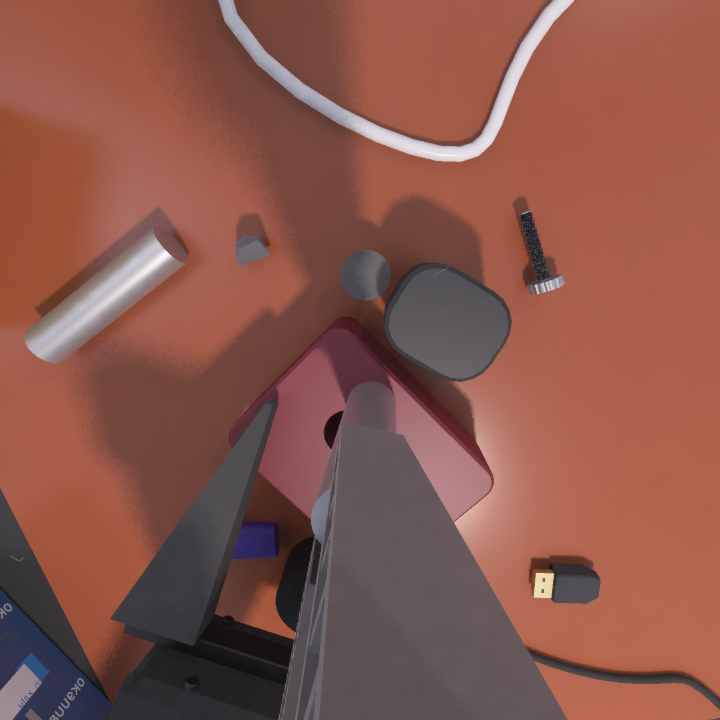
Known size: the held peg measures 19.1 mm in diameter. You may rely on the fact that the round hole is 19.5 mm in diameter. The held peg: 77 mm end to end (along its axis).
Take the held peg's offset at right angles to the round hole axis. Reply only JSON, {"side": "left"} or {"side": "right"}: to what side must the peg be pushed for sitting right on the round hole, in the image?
{"side": "left"}
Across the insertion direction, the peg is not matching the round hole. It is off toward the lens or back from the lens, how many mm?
Toward the lens, 13 mm.
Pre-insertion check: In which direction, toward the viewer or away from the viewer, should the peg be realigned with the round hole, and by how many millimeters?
Away from the viewer, 13 mm
